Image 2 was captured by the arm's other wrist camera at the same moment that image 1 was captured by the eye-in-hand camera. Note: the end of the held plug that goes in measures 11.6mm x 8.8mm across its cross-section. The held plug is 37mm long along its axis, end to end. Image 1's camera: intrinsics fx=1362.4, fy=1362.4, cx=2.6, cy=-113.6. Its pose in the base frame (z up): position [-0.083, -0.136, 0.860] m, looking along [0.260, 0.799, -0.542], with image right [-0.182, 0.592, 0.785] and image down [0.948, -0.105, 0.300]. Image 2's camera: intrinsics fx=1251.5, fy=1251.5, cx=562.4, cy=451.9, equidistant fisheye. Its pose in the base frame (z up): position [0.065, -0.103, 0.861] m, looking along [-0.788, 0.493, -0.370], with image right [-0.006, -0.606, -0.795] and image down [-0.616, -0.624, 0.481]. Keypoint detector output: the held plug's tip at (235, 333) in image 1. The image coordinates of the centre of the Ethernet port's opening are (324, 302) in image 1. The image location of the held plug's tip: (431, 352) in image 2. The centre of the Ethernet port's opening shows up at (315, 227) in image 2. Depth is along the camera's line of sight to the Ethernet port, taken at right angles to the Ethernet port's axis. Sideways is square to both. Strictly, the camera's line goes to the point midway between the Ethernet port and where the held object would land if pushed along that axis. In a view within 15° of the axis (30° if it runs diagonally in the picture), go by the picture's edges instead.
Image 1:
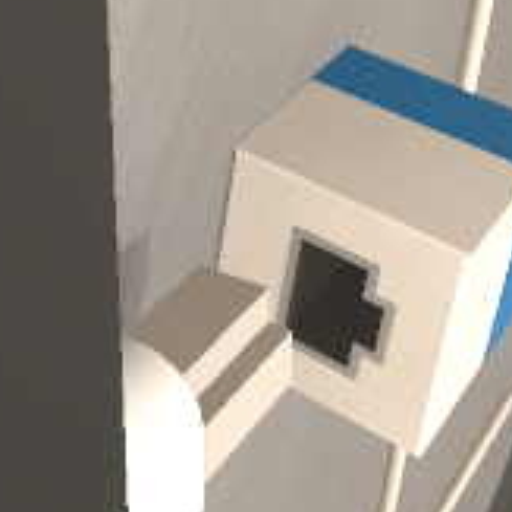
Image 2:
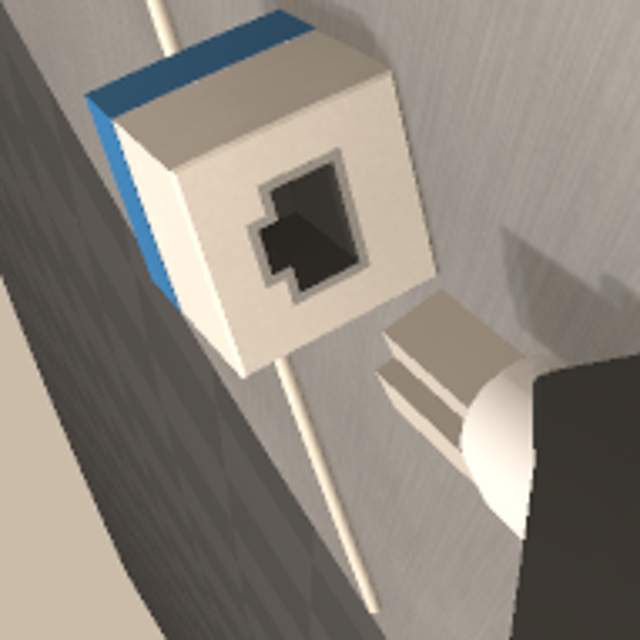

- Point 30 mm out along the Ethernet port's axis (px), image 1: (160, 492)
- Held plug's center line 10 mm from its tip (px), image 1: (175, 395)
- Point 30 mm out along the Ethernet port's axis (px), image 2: (484, 362)
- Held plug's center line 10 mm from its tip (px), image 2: (492, 405)
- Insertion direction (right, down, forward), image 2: [-0.59, -0.49, 0.64]
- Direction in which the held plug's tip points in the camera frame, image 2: [-0.60, -0.51, 0.62]
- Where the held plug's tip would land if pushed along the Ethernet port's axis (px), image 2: (344, 279)
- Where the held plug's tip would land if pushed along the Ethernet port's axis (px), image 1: (323, 238)

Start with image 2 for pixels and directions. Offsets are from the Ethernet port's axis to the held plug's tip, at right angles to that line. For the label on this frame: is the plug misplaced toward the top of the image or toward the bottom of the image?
Bottom

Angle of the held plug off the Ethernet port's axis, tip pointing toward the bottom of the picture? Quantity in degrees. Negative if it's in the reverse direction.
-1

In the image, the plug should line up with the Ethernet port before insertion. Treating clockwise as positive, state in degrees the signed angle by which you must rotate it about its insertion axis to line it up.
+10°

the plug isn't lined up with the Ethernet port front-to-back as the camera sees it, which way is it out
back, away from the camera

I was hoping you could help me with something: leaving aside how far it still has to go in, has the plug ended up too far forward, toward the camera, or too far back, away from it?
back
